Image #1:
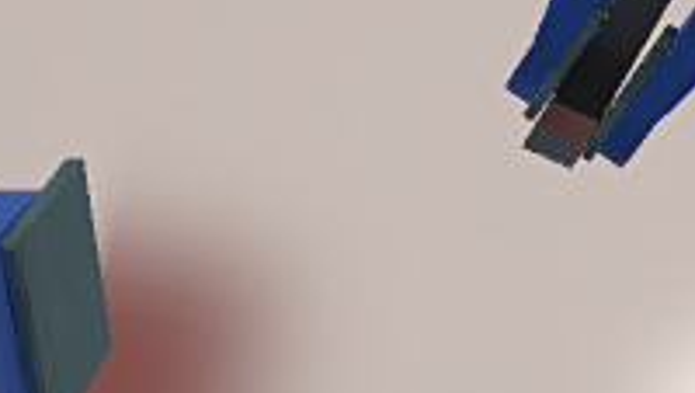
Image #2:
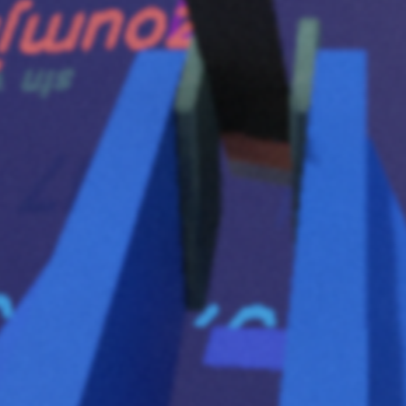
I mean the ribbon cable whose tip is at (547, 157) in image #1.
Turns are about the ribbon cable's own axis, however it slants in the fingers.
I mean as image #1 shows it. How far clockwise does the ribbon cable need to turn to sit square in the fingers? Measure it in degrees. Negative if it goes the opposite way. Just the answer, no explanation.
+12
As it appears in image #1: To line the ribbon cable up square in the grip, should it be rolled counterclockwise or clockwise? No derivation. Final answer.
Clockwise
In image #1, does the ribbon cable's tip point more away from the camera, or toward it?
Toward
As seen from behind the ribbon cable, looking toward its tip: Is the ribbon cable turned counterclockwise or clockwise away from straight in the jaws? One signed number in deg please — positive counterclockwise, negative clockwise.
-12
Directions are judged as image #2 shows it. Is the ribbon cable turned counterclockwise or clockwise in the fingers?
Clockwise
